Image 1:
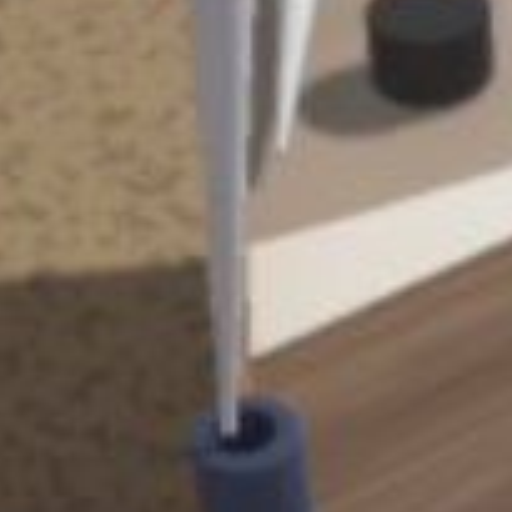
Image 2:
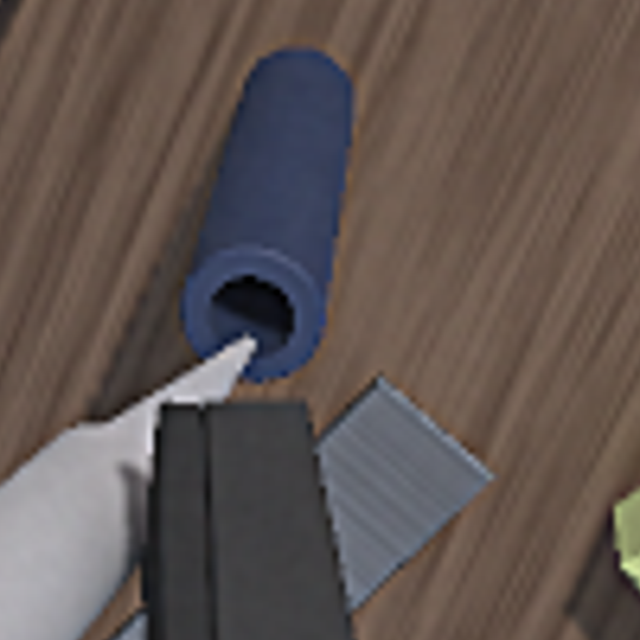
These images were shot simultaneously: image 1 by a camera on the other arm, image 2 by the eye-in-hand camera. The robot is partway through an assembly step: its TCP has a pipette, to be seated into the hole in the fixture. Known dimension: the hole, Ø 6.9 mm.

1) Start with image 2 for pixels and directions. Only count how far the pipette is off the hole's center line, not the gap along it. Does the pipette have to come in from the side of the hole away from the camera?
Yes

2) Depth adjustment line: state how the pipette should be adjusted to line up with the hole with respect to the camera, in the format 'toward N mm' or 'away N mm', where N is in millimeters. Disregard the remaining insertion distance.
toward 2 mm

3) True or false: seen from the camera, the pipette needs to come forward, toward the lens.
True

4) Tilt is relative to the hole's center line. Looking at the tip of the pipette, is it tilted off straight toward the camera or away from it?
Away

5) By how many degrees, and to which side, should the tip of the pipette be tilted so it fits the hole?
8° to the left
